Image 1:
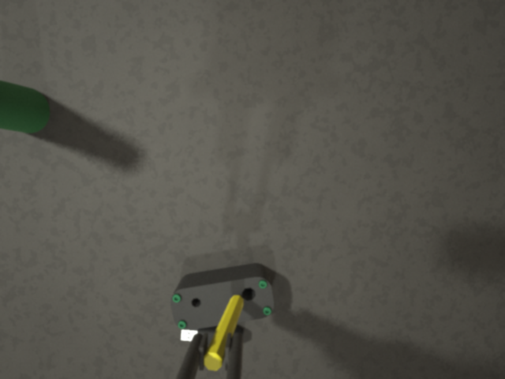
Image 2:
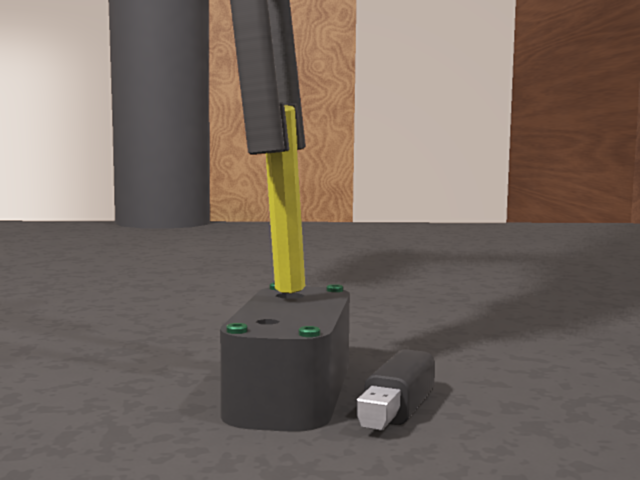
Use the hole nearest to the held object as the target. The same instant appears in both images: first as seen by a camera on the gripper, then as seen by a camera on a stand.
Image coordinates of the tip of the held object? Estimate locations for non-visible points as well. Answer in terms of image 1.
x=237, y=301
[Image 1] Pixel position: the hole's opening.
x=248, y=294
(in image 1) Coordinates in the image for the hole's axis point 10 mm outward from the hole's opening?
x=248, y=301
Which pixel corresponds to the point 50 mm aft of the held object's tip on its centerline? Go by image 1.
x=216, y=352
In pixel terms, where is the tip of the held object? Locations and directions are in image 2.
x=290, y=289
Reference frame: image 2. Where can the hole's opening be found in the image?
x=289, y=295
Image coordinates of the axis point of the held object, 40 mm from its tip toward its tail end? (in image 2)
x=282, y=164
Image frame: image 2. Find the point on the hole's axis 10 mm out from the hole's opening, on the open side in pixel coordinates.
x=290, y=265
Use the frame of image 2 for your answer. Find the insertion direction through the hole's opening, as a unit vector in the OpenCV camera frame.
[-0.01, 0.99, 0.13]
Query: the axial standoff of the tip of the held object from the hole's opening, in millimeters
3.8 mm
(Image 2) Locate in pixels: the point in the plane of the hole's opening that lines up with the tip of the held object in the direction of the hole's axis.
x=290, y=300
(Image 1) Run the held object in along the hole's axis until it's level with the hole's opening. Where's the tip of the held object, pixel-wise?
x=237, y=298
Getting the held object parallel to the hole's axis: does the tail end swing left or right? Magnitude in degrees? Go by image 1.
right, 10°
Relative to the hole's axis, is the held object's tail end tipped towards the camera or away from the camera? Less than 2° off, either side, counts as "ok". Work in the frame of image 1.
ok
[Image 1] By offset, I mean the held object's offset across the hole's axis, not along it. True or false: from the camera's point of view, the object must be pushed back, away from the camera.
False
